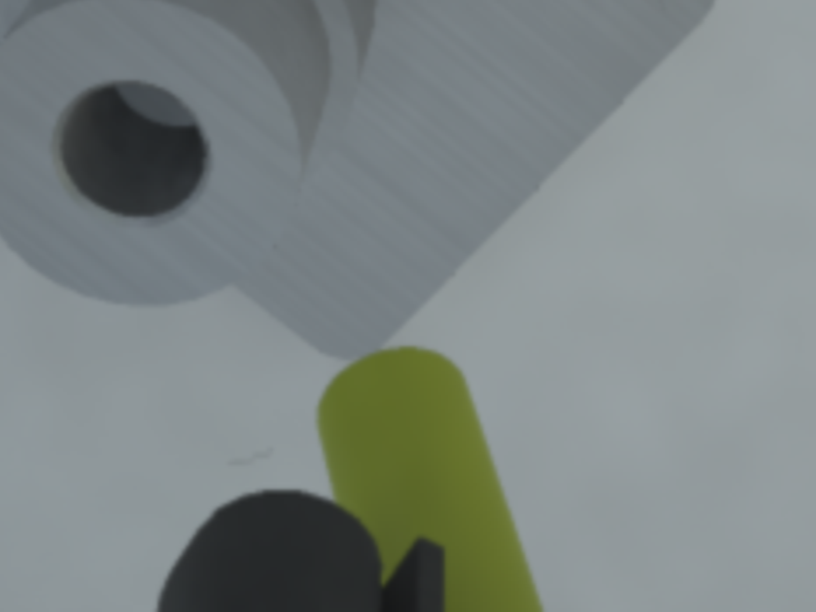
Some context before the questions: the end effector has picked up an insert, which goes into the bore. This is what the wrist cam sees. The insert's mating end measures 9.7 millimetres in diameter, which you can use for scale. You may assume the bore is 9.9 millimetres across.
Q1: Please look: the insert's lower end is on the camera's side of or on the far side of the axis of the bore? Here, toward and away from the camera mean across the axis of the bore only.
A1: Far side
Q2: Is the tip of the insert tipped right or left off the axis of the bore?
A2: Left
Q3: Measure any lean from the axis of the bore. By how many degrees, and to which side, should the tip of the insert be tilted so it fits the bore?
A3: 20° to the right
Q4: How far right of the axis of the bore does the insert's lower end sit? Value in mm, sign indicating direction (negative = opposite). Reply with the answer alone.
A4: 21
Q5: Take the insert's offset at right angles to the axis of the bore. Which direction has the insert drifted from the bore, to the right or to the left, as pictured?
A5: It has drifted to the right.
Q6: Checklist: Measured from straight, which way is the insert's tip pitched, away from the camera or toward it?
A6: The tip is pitched 5° toward the camera.
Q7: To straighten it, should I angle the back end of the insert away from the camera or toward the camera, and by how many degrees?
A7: Toward the camera, 5 degrees
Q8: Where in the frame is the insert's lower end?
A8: (392, 407)
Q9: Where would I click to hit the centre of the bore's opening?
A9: (131, 154)
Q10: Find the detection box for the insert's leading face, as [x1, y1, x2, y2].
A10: [316, 346, 468, 466]
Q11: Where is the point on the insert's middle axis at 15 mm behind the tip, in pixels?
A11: (448, 600)
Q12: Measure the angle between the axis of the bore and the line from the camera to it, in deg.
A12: 30°
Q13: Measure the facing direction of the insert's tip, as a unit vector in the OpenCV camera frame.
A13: [-0.21, -0.43, 0.88]
